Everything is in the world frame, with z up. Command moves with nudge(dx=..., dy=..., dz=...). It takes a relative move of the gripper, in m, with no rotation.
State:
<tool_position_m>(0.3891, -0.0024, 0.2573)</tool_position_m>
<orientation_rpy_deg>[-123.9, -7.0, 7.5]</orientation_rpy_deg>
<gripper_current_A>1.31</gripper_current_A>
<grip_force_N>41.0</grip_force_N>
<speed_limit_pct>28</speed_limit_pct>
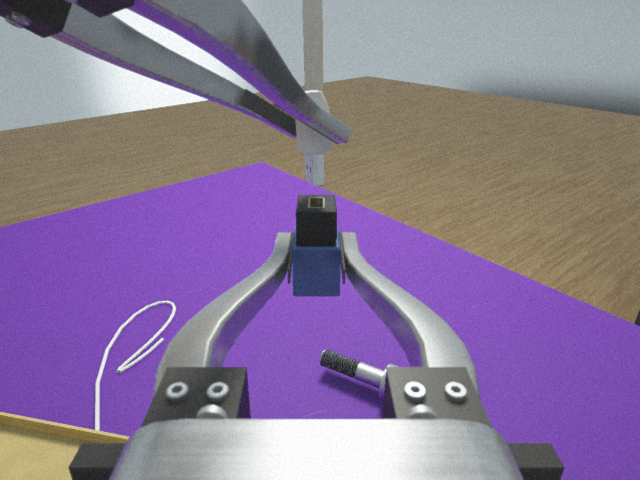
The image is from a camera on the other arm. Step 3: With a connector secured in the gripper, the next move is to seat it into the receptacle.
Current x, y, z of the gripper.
(0.3891, -0.0024, 0.2573)
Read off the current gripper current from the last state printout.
1.31 A
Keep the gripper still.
nudge(dx=0.0000, dy=0.0000, dz=0.0000)
